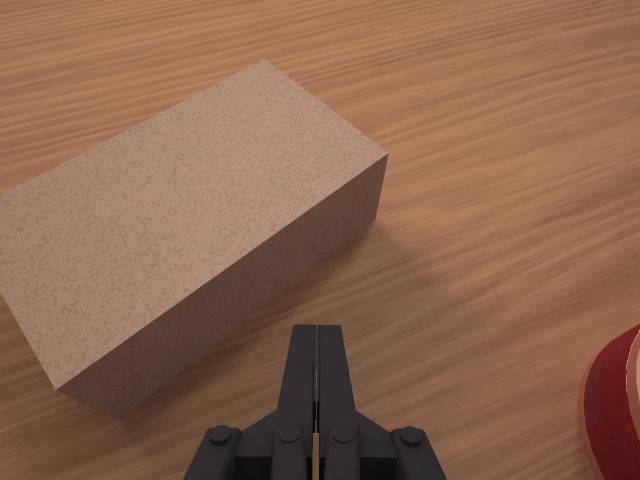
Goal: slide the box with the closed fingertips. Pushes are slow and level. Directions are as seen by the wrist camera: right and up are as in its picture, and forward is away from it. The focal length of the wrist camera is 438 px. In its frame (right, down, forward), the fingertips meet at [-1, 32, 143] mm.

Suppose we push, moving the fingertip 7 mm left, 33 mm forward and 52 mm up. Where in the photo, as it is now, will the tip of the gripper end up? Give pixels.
[300, 191]

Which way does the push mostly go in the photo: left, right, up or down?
up

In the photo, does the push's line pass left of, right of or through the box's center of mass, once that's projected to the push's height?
Right of it

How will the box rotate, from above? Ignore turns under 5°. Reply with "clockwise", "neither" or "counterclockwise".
counterclockwise
